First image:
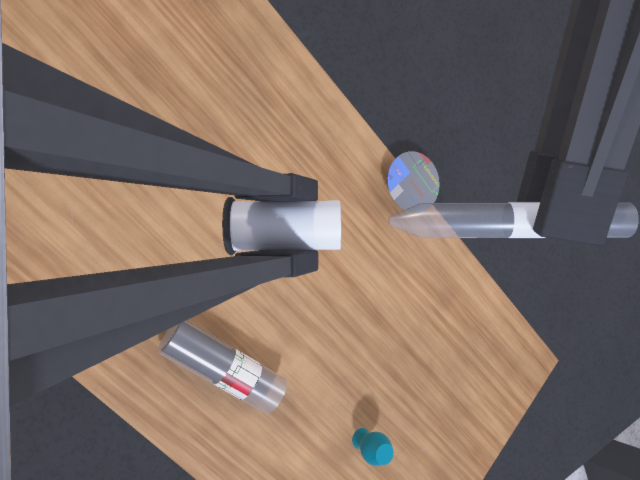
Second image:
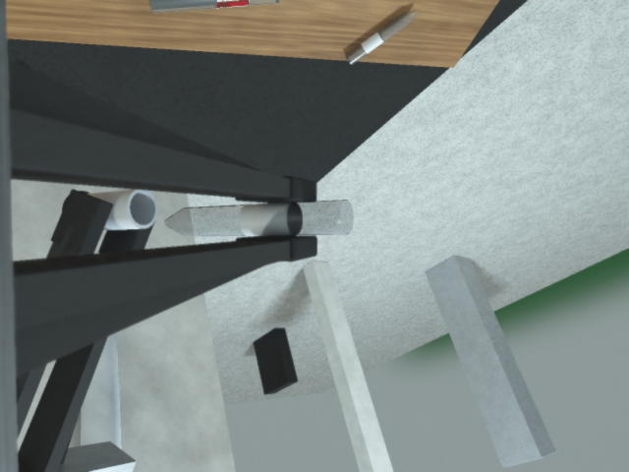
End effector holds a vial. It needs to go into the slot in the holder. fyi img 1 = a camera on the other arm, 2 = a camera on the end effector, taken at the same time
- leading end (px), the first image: [388, 220]
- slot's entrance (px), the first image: [339, 225]
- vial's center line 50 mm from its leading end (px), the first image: [556, 220]
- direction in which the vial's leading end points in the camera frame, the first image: [-1.00, 0.00, 0.01]
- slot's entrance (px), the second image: [142, 208]
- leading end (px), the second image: [166, 222]
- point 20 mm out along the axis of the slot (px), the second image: [183, 205]
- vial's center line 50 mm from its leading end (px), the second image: [285, 218]
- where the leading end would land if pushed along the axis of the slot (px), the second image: [137, 224]
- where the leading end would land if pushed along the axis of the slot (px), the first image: [340, 221]

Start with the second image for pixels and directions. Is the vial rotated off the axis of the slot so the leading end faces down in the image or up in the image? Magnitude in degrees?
up, 1 degree

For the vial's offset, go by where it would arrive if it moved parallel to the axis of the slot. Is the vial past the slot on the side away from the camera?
No

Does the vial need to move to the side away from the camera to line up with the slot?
Yes
